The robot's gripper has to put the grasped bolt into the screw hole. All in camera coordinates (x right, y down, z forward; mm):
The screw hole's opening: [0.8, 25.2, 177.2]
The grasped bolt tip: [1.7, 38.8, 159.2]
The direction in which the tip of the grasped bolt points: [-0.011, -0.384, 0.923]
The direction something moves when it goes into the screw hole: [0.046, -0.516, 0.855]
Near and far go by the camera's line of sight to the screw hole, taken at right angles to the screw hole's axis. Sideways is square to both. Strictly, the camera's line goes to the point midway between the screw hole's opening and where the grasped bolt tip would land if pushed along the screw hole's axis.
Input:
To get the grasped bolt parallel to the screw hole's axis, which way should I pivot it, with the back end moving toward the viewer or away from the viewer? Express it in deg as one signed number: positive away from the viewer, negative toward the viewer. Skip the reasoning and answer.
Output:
8.7
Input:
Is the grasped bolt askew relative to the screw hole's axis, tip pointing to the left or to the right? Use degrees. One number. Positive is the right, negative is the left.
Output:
-2.9
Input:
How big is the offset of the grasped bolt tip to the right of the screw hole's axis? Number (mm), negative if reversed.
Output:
2
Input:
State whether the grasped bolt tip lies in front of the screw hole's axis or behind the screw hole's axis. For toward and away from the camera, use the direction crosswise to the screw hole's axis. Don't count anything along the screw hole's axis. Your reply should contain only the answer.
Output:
Behind
